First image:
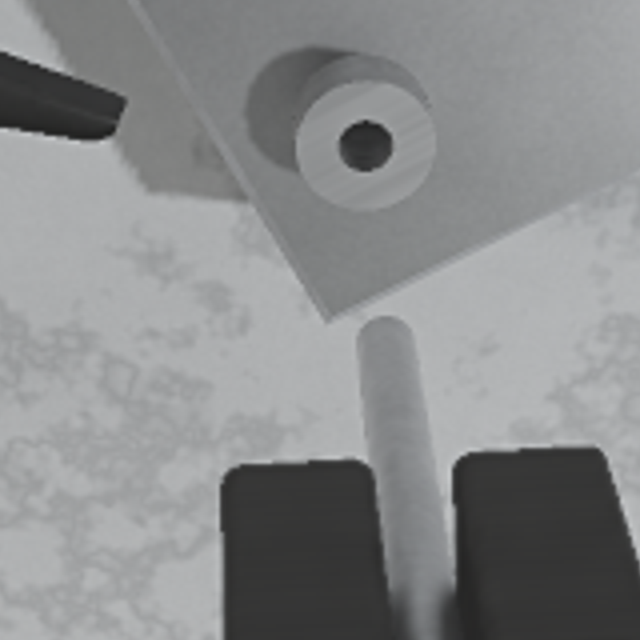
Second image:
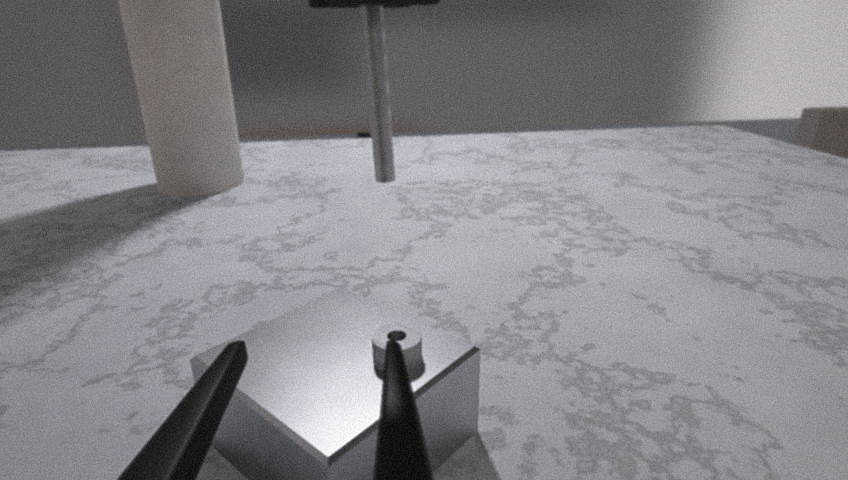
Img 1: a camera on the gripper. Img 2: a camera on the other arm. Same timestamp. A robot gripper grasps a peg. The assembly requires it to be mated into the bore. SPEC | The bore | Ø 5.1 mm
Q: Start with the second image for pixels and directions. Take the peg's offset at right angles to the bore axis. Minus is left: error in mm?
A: -1 mm
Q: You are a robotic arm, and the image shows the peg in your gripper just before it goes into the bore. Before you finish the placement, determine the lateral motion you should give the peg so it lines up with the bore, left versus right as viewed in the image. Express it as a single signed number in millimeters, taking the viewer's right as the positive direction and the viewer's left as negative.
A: +1 mm
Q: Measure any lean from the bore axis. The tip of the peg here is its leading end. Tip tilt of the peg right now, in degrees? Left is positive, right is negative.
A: -2.3°
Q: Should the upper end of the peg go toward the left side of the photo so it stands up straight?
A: No
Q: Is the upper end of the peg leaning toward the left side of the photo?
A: Yes
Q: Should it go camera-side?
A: No.
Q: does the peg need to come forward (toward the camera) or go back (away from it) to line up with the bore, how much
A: back, 2 mm
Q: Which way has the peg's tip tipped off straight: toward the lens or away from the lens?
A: Away from the lens, by 1.5°.
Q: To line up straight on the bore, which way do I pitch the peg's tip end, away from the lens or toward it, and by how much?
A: Toward the lens, 1.5°
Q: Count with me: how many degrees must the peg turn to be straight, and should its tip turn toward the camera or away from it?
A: 1.5 degrees, toward the camera.
